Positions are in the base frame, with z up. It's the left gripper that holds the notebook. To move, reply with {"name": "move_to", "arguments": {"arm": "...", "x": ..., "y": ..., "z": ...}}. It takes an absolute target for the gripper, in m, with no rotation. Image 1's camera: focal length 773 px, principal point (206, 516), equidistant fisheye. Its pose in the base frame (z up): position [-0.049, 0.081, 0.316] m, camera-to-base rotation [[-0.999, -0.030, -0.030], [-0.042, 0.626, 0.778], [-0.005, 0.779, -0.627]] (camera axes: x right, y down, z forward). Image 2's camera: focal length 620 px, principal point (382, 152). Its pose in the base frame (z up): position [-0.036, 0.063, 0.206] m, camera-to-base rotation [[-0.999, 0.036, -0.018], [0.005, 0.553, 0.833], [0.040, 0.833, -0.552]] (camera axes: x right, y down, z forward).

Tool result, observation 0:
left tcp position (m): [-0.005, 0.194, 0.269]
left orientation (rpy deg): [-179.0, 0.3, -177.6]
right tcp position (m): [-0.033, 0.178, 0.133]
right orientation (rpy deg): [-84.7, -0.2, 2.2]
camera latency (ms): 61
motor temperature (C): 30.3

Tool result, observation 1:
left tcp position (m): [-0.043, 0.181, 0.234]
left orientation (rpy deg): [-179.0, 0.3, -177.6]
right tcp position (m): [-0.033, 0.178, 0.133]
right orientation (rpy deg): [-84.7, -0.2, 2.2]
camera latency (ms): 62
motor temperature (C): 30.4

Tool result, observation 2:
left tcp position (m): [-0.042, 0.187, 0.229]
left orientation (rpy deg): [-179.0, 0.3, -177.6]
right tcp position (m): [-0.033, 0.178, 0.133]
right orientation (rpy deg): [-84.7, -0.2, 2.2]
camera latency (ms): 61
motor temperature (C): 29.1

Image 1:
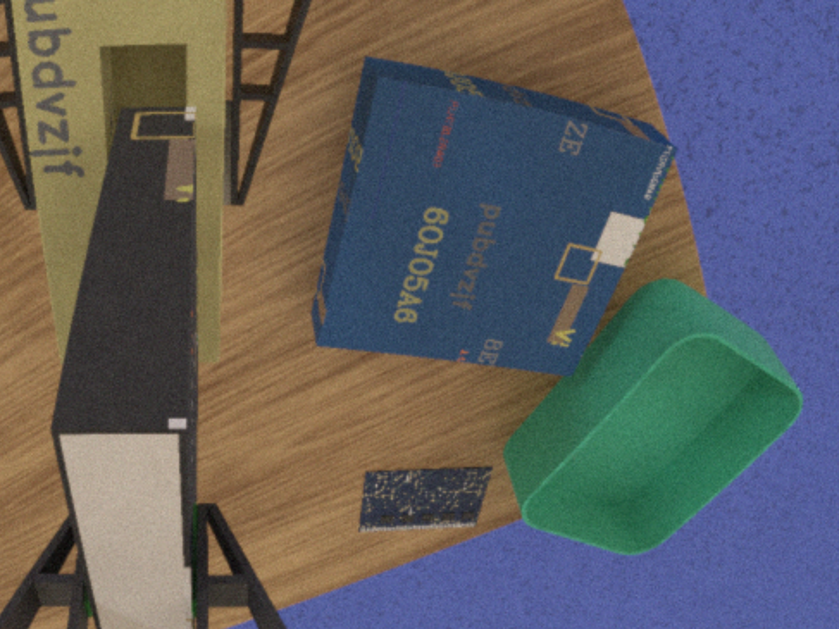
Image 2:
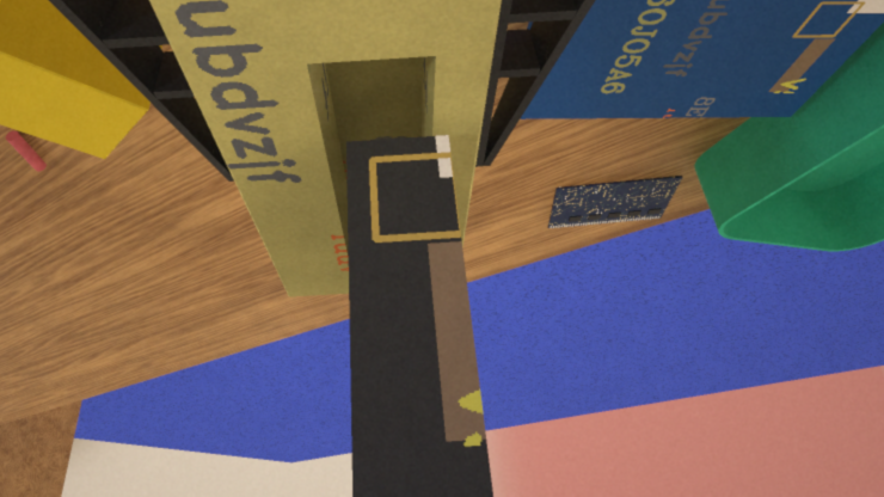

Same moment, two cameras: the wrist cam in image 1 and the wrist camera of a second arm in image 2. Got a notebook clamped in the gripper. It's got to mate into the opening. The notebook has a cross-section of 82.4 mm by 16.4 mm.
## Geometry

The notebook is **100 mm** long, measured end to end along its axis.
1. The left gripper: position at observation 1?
[-0.043, 0.181, 0.234]

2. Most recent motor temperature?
29.1 C

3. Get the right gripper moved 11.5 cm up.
{"name": "move_to", "arguments": {"arm": "right", "x": -0.033, "y": 0.178, "z": 0.248}}
